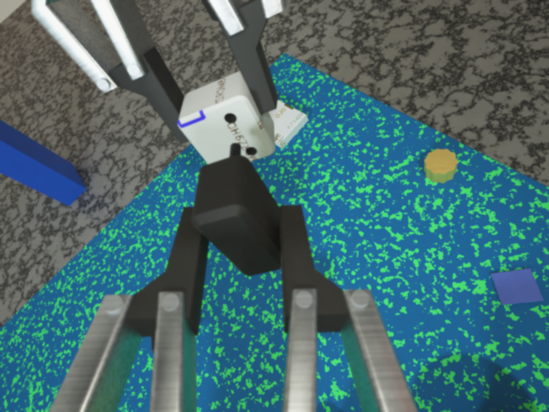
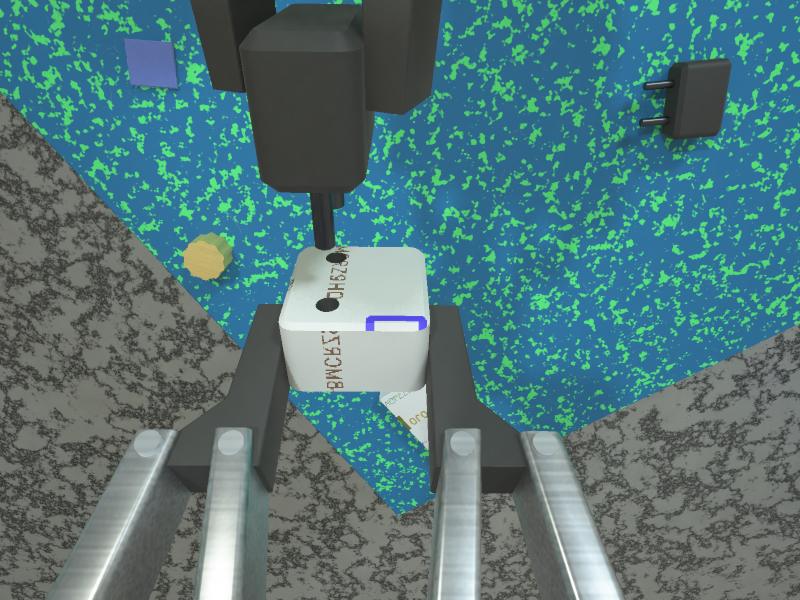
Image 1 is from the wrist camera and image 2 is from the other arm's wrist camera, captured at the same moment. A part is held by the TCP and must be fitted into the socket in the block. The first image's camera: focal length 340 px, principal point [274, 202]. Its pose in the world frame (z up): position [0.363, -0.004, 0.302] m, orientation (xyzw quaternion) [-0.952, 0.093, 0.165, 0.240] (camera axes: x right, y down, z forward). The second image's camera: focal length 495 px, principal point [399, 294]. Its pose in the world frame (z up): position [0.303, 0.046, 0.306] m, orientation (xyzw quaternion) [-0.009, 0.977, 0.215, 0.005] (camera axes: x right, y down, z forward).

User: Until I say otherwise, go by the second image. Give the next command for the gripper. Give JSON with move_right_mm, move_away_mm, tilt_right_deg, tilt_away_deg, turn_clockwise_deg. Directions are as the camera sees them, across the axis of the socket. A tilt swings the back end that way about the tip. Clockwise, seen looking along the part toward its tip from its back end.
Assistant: {"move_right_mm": -0.7, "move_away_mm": -5.2, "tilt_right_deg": 0, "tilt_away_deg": 0, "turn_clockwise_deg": -1}

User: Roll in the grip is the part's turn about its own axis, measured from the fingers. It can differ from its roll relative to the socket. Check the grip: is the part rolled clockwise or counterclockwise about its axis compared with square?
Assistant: Counterclockwise

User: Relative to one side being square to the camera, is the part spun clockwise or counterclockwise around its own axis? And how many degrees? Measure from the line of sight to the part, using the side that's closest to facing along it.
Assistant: Clockwise, 9°
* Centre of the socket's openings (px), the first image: [241, 135]
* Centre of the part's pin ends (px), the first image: [246, 162]
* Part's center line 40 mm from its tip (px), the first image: [243, 246]
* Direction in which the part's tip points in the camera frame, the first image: [-0.02, -0.77, 0.64]
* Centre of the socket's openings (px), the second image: [332, 279]
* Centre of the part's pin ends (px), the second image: [330, 225]
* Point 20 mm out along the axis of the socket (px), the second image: [325, 199]
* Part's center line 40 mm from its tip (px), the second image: [315, 24]
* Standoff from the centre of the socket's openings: 11.2 mm
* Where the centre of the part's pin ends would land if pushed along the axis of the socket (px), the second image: [334, 267]
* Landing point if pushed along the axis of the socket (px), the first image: [247, 144]

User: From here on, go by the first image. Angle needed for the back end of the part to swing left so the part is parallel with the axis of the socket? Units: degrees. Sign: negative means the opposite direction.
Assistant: 0

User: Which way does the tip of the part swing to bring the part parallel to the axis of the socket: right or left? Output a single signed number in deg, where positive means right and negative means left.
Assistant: 0
